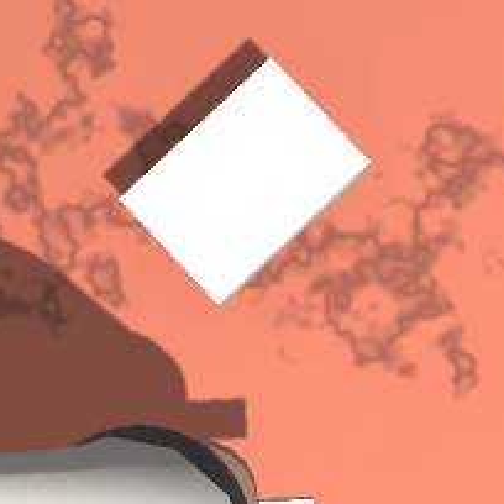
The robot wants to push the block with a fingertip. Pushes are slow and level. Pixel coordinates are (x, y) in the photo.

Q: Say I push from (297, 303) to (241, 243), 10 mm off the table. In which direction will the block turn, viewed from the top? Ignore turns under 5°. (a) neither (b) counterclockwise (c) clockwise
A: c
